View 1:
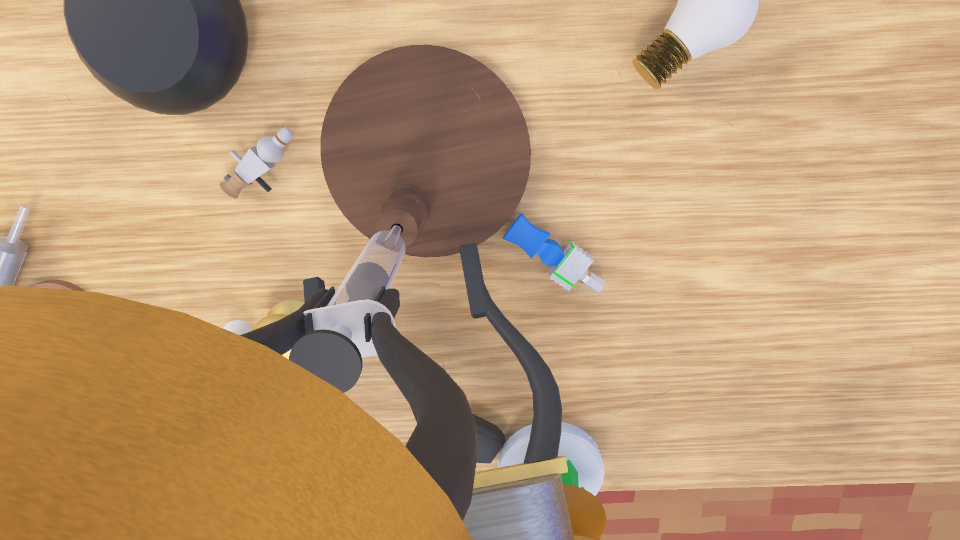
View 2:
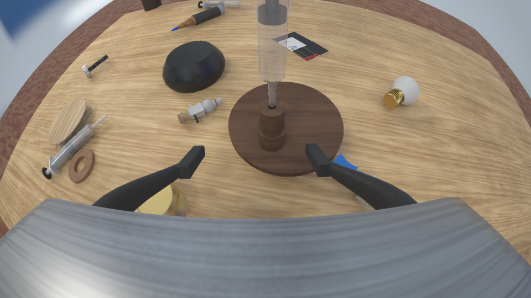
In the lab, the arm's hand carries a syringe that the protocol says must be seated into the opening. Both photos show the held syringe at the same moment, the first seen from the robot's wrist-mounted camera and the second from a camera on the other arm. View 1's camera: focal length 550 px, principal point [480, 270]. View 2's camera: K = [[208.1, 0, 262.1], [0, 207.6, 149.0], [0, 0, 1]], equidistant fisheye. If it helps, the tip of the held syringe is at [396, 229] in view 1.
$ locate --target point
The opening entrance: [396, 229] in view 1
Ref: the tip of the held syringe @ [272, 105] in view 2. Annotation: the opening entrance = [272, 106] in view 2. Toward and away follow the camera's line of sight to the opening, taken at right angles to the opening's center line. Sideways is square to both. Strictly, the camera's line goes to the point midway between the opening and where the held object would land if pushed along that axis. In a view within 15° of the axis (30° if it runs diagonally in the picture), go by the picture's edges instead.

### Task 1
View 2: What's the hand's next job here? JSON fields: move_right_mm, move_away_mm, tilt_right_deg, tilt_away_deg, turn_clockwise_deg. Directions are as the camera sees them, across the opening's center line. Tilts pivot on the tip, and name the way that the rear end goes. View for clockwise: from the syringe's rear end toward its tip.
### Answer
{"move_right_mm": -0.1, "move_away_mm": -0.1, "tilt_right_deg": 0, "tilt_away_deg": 0, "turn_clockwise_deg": 0}
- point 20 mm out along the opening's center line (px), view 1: [388, 244]
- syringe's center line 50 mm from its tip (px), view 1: [373, 274]
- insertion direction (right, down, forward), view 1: [0.01, -0.35, 0.94]
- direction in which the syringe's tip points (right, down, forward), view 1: [0.01, -0.35, 0.94]
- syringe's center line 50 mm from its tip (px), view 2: [272, 30]
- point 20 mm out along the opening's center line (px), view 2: [272, 81]
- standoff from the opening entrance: 1 mm
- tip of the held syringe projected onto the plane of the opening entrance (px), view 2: [272, 106]
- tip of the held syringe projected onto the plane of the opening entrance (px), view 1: [397, 229]

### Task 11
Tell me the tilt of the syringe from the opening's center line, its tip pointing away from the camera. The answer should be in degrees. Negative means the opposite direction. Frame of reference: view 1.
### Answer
0
